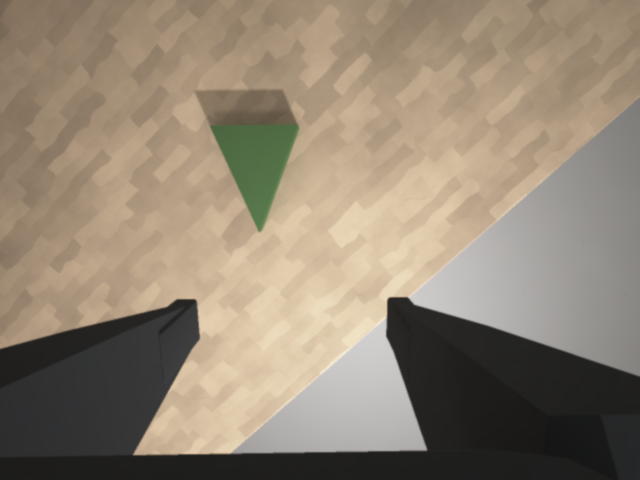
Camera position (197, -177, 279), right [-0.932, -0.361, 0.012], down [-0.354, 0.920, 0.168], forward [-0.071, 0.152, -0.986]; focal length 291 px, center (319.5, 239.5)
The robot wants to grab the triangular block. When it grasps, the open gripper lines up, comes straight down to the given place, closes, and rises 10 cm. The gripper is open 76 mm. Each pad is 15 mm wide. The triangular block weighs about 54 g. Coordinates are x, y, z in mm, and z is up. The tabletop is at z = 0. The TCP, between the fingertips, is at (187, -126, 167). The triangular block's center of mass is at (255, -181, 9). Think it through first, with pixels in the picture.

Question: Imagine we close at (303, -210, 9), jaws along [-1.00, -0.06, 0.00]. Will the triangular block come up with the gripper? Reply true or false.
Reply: Open fingertips: (173, 96) and (258, 124)
Their height above the table: 9 mm
Way in: a finger hits the triangular block at (255, 132).
Answer: false
